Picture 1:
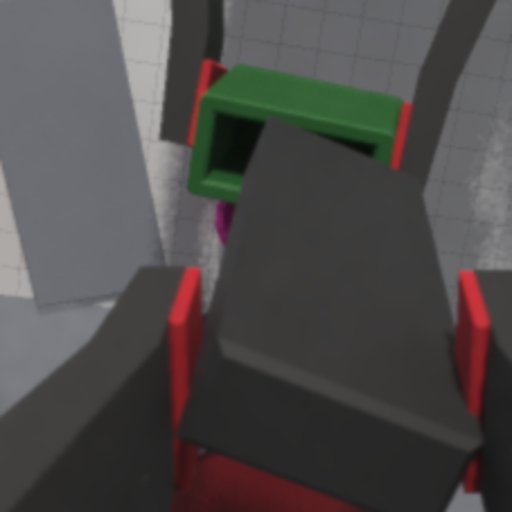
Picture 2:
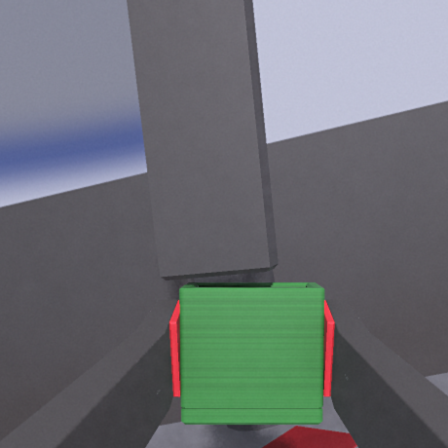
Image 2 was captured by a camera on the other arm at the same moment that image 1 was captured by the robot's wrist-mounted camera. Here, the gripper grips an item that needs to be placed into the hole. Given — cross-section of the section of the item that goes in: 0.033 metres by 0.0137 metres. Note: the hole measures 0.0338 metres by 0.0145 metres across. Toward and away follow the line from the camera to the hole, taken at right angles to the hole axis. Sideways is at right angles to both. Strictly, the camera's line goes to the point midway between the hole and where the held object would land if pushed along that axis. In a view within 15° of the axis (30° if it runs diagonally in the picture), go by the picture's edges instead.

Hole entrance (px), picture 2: (251, 285)
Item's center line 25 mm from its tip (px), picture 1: (331, 211)
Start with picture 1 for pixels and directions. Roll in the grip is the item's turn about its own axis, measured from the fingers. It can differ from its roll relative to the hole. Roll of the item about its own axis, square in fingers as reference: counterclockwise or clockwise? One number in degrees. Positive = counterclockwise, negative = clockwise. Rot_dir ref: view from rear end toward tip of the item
-23
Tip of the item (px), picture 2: (220, 274)
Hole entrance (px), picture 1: (288, 164)
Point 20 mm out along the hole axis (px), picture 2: (251, 217)
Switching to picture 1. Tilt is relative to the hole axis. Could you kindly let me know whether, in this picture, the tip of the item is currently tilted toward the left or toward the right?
The tip is tilted toward the left.
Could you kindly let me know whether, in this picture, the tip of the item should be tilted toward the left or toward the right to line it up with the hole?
The tip should be tilted toward the right.
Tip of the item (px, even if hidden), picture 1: (331, 175)
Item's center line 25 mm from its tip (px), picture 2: (211, 190)
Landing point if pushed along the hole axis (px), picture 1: (333, 171)
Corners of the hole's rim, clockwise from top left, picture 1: (214, 113), (375, 147), (361, 213), (204, 180)
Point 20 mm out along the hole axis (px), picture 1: (274, 189)
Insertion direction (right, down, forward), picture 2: [0.00, 1.00, 0.10]
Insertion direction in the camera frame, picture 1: [0.09, -0.34, 0.94]
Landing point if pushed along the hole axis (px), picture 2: (220, 285)
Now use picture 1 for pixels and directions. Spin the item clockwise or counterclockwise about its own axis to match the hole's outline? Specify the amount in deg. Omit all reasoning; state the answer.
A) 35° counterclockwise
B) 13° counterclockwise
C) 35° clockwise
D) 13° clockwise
B
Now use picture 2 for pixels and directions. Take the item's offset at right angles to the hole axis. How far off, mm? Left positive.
9 mm
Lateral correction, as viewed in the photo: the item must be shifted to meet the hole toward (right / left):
Right
